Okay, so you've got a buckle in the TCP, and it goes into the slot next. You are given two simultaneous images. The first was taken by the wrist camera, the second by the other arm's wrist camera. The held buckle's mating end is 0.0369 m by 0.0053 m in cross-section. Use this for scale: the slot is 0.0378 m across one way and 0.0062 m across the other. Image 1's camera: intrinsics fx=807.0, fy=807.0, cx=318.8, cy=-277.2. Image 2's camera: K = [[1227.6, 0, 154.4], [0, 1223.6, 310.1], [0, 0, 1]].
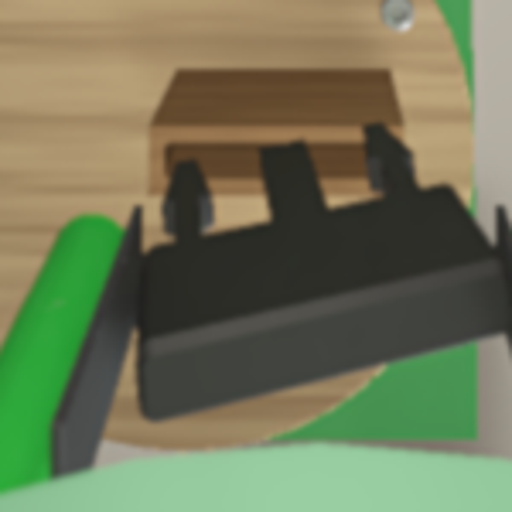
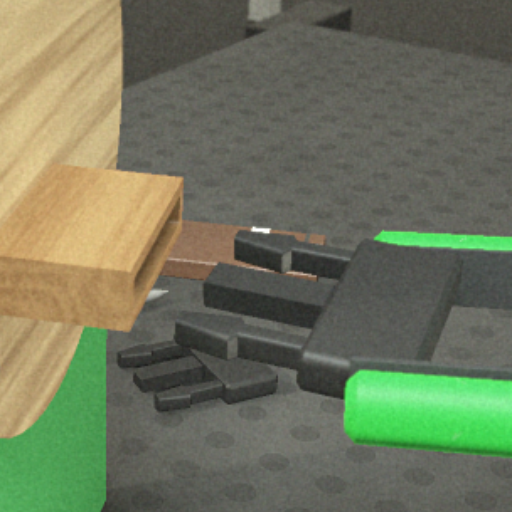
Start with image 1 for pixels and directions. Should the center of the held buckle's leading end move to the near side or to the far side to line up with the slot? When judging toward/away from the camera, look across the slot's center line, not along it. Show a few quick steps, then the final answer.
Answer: Image 1: leading end at (283, 158), slot at (276, 160)
Image 2: leading end at (209, 283), slot at (158, 249)
Let g be the gap along the axis, d the offset away from image 1's camera, and s the offset to the right in image 1
s ≈ 1.0 mm
In image 1 it looks -0.4 mm out along the axis: 0.42 g + 0.91 d - 0.01 s = -0.4
In image 2 it looks 10.0 mm out along the axis: 0.98 g - 0.07 d - 0.18 s = 10.0
Solving: g = 10.0 mm, d = -5.1 mm
=> far side
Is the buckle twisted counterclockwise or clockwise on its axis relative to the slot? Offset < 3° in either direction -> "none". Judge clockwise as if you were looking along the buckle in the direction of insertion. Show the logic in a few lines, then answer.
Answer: Across its leading end, its midline runs from (175, 179) to (385, 137)
Matched to the slot, that would run from (174, 167) to (386, 149)
So it's rolled about 6° counterclockwise
=> counterclockwise
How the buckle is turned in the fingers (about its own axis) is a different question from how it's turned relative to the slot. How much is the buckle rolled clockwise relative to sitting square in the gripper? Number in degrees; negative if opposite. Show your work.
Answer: Across its leading end, its midline runs from (175, 179) to (385, 137)
Square in the fingers, that would run from (174, 167) to (386, 149)
So it's rolled about 6° counterclockwise
=> -6
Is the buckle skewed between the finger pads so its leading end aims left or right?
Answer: left
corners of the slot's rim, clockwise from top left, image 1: (164, 141), (389, 141), (389, 179), (163, 179)
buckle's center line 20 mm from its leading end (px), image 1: (302, 229)
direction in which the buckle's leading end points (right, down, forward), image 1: [-0.17, 0.06, 0.98]
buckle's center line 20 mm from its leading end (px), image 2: (315, 305)
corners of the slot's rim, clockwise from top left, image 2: (180, 195), (179, 223), (133, 311), (133, 279)
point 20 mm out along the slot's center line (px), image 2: (266, 262)
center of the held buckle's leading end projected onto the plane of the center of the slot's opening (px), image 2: (155, 277)
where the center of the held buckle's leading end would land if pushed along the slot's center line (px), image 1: (285, 130)
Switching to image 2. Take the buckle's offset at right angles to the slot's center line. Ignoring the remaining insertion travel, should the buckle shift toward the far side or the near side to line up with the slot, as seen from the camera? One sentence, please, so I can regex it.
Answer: It should shift toward the near side.
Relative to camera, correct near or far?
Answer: Near
